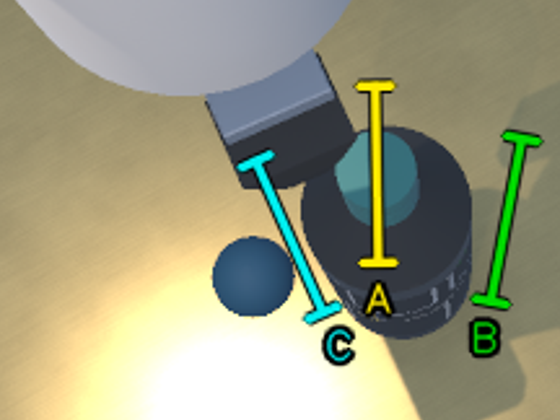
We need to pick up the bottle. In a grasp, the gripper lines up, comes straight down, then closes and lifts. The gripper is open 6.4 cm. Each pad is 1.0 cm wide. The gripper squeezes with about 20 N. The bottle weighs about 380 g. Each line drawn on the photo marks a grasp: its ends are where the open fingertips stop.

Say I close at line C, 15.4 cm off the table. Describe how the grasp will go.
The fingers miss it, and close on air.
